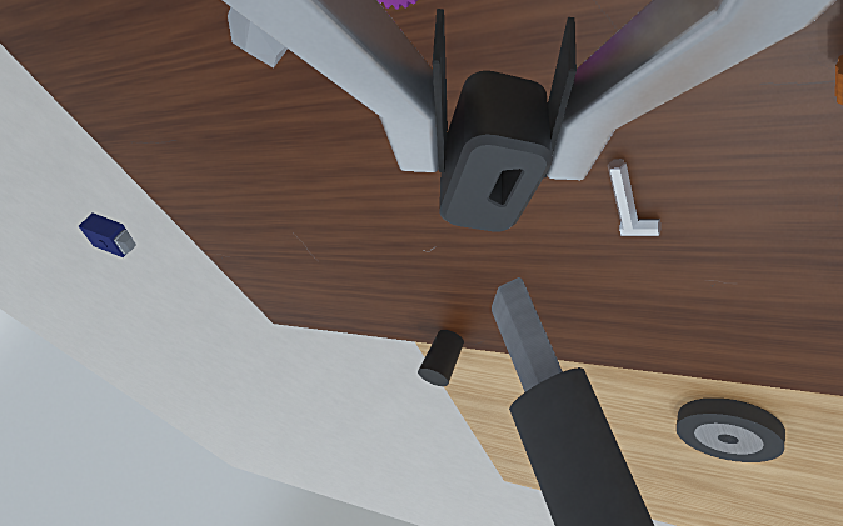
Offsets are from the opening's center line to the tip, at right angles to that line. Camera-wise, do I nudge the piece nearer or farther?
farther
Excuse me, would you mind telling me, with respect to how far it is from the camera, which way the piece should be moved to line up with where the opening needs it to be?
Farther from the camera
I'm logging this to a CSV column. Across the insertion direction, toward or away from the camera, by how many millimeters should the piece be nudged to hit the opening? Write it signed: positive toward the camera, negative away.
-14
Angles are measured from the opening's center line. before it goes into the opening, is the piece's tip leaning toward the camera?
yes
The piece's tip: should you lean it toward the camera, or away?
away
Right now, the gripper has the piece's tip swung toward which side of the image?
Left
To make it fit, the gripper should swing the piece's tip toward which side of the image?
Right
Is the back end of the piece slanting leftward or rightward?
It slants rightward.
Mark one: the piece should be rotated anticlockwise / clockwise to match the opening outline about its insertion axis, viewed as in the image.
clockwise
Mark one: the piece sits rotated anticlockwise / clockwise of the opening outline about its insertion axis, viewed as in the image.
anticlockwise
